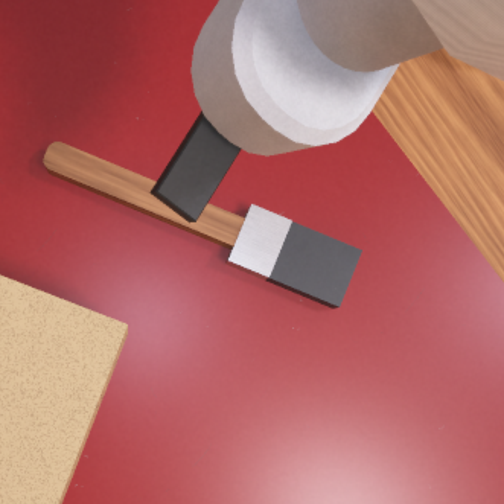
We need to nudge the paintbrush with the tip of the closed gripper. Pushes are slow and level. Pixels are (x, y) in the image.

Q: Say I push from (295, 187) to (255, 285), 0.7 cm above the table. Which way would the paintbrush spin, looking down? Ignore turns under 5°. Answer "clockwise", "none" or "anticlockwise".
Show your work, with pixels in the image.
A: In the image, it goes mostly down.
The center of mass is at (221, 227).
The push's line passes right of the center of mass.
Pushing down, right of the center of mass, turns it clockwise.
Answer: clockwise
